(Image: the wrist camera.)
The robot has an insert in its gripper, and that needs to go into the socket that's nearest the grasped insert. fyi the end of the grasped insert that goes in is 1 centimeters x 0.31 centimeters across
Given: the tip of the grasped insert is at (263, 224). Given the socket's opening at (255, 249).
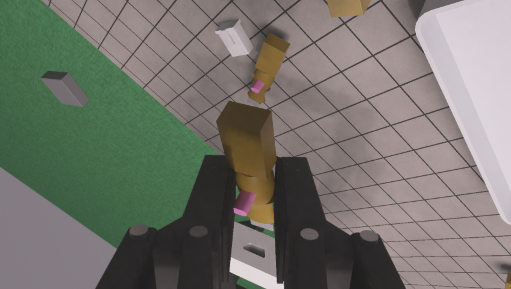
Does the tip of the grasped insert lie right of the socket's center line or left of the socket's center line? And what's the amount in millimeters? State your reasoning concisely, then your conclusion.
Tip at (263, 224), socket at (255, 249)
Gap along the axis ≈ 20.1 mm
Pushed straight in, it lands at (263, 244)
Its miss has a component of 8.5 px right
Scale that way ≈ 2.21 px/mm
Offset = 8.5 / 2.21 = 3.8 mm
Answer: 3.8 mm right
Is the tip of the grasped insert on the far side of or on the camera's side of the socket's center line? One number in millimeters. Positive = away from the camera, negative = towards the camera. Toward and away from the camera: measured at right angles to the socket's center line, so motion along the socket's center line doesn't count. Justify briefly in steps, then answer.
Tip at (263, 224), socket at (255, 249)
Gap along the axis ≈ 20.1 mm
Pushed straight in, it lands at (263, 244)
Its miss has a component of 4.4 px away from the camera
Scale that way ≈ 2.08 px/mm
Offset = 4.4 / 2.08 = 2.1 mm
Answer: +2.1
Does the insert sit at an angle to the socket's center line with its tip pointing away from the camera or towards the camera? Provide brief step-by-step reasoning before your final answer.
If it were straight, the insert would be seen about 27° from end-on
It's seen about 29° from end-on
Its rear end leans 29 - 27 = 2° away from the camera, so its tip points towards the camera
Answer: towards
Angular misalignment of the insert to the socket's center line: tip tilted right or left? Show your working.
Tip at (263, 224)
50 mm back along its center line: (249, 149)
If it were straight, that would be at (263, 153)
The difference has a component of 13.0 px left
At about 3.09 px/mm, that's 13.0 / 3.09 = 4.2 mm
Its rear end leans asin(4.2 / 50) = 5° that way, so its tip points right
Answer: right
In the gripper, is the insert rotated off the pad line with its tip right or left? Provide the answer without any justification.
right
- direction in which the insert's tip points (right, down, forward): [0.10, 0.63, 0.77]
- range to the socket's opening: 19.5 cm
